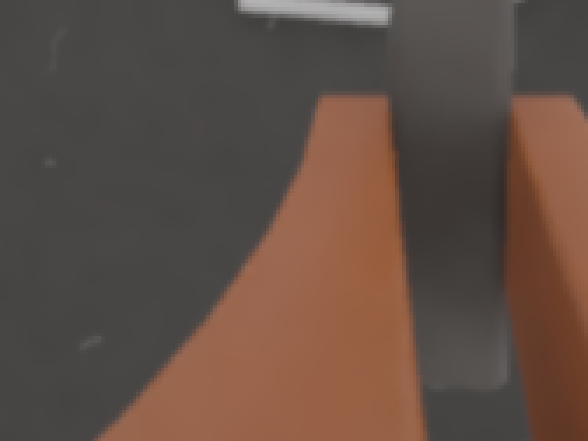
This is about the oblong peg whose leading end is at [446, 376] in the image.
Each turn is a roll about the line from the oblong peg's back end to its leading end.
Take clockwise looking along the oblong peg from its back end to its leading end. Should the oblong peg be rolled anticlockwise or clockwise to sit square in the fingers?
Anticlockwise
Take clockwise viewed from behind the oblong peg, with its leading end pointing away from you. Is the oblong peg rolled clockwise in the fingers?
Yes
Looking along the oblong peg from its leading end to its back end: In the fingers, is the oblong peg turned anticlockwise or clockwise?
Anticlockwise
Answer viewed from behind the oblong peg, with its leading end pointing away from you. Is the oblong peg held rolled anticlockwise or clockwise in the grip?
Clockwise
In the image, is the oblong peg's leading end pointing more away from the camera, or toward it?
Away
